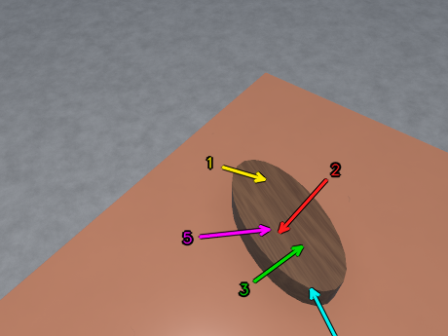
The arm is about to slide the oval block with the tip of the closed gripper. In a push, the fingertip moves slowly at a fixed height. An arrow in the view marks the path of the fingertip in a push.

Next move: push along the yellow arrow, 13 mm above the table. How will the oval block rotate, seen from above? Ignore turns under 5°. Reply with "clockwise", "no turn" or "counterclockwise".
clockwise
